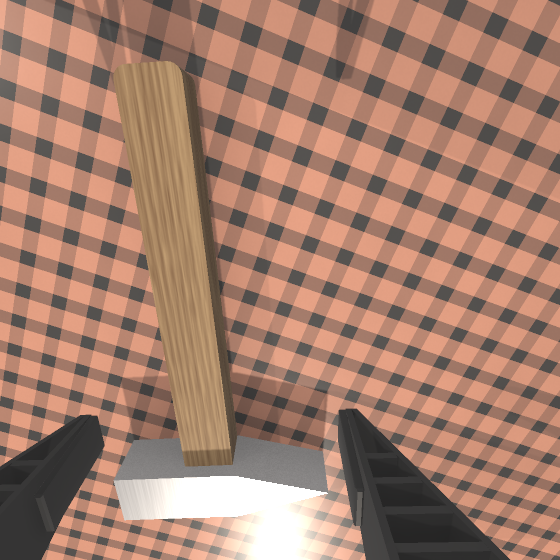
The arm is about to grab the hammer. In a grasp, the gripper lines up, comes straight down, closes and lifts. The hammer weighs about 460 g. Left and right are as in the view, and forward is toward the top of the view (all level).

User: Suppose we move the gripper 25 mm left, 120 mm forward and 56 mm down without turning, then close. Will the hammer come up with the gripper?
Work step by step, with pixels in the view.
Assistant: Open fingertips: [47, 30] and [259, 21]
Their height above the table: 10 mm
Way in: clear.
Between the pads: nothing. They close 6 mm to the side of it.
Answer: No.

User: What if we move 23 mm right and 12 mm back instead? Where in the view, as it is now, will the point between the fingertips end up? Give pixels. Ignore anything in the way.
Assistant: [294, 459]

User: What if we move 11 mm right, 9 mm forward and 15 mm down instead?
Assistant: [258, 374]

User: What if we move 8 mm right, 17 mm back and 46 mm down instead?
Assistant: [257, 384]

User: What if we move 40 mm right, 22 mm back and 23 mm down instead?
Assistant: [336, 431]

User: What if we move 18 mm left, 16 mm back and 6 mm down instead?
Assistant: [172, 452]

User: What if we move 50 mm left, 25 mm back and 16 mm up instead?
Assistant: [43, 534]

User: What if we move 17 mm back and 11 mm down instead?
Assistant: [226, 444]
